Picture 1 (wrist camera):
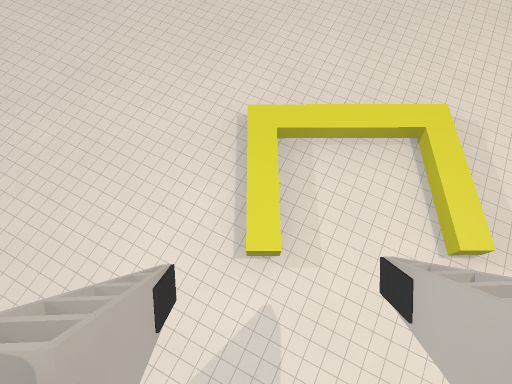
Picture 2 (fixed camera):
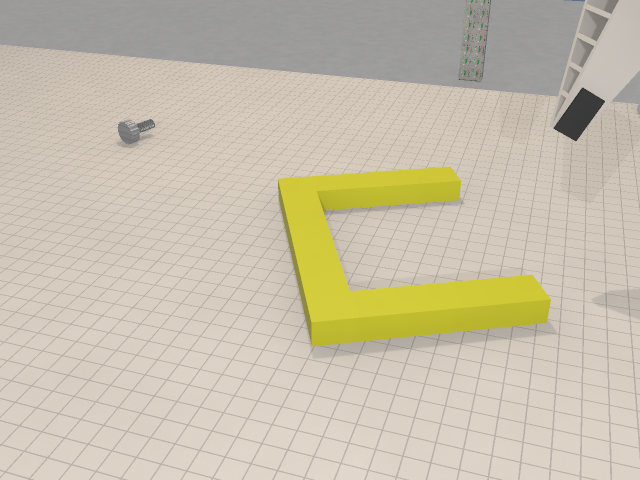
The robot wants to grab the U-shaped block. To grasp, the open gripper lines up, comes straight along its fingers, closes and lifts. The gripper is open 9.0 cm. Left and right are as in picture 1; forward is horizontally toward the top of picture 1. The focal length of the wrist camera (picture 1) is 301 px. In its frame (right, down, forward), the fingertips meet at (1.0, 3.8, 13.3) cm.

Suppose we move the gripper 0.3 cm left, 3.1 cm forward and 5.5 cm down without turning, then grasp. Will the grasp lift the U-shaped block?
No.

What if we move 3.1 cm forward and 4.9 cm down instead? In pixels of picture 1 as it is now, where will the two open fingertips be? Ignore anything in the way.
(200, 241) and (342, 236)

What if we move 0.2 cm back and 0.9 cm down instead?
(180, 289) and (372, 282)

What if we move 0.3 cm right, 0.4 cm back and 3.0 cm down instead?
(195, 297) and (365, 291)
